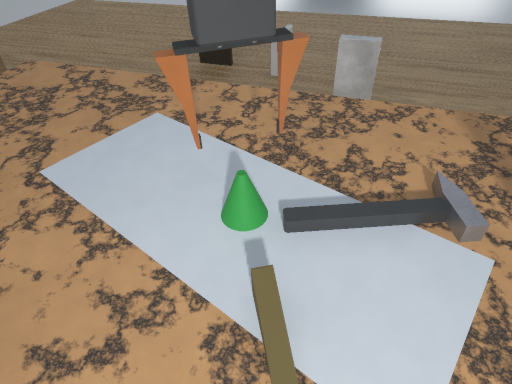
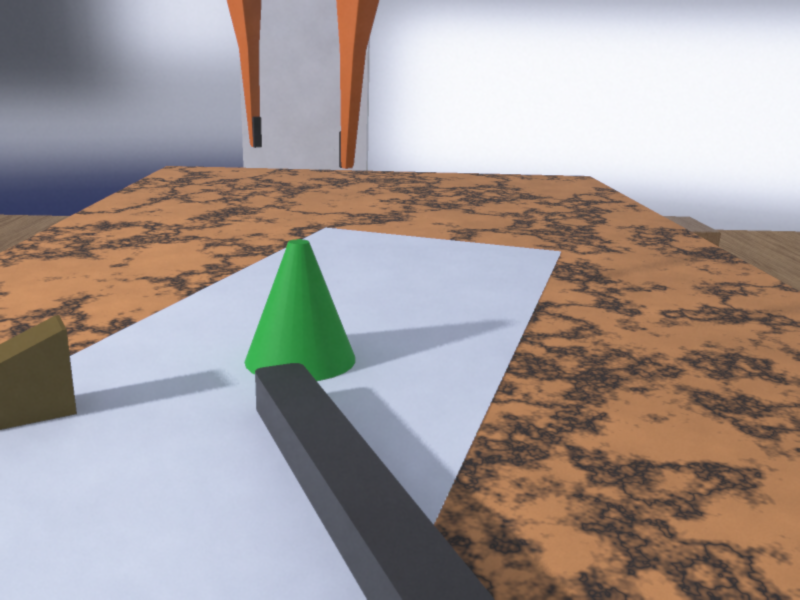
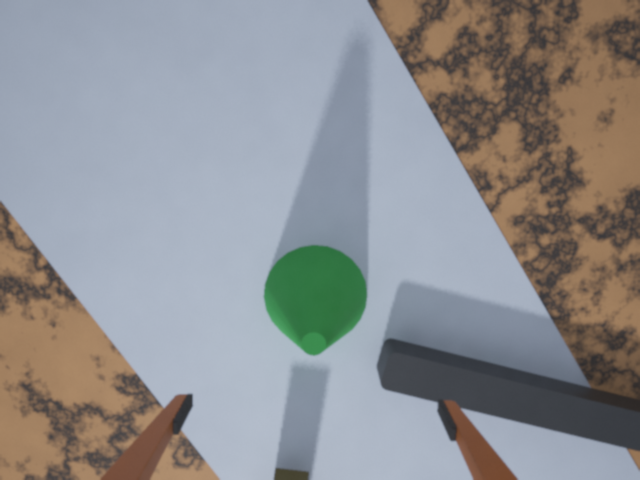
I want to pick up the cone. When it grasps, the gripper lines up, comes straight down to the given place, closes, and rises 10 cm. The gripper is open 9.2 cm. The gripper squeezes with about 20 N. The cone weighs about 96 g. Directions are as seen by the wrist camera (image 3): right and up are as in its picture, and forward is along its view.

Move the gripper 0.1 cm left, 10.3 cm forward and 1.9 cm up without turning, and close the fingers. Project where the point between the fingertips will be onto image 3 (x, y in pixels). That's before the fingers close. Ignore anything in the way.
(315, 309)

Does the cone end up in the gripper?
Yes
